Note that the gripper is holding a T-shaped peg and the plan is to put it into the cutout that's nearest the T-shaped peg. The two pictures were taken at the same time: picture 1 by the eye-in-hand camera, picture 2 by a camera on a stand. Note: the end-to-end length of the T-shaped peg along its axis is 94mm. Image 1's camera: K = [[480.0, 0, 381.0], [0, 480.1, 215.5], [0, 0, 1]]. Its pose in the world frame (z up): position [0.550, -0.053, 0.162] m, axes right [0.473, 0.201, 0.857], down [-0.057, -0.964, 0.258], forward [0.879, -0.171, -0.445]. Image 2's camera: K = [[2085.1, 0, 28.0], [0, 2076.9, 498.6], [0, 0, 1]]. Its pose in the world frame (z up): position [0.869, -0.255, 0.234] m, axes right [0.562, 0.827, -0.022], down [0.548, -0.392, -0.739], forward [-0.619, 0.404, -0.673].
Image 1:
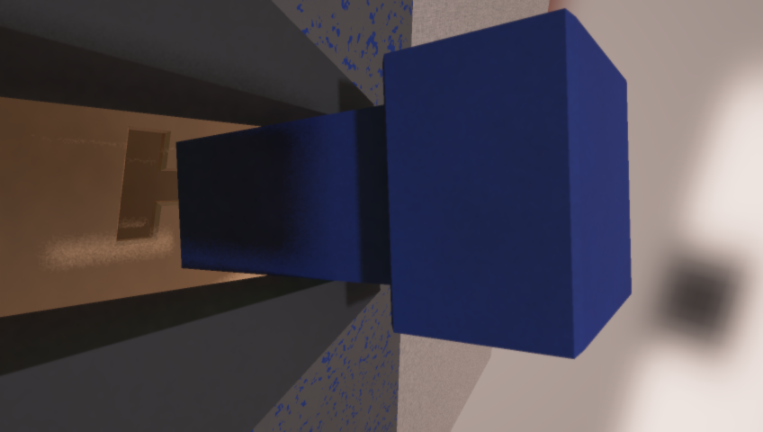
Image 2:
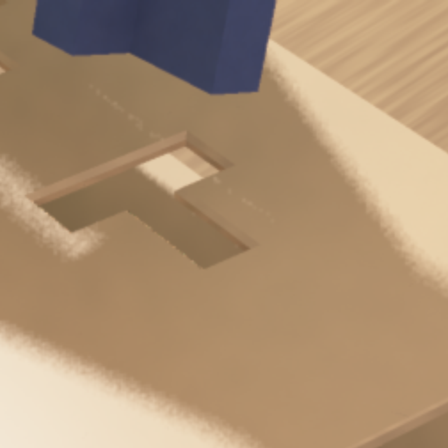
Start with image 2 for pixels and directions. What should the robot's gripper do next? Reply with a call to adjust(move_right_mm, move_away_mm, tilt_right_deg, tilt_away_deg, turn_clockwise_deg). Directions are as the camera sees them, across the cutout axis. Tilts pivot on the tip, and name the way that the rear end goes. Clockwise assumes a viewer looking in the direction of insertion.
adjust(0.1, -2.4, -9, -15, 0)

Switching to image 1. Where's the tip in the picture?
[230, 204]

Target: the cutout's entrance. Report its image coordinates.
[173, 187]

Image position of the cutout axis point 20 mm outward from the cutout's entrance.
[221, 203]

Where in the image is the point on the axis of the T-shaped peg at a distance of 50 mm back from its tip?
[381, 197]

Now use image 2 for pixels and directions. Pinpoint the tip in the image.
[170, 61]

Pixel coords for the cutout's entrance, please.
[167, 208]

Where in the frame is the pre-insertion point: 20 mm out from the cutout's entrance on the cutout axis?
[170, 100]

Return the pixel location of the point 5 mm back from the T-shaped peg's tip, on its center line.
[176, 29]

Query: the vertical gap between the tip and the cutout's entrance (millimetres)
25.5 mm

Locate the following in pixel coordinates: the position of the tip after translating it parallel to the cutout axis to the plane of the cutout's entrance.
[167, 199]

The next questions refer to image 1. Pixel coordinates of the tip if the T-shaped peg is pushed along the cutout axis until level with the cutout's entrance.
[168, 182]
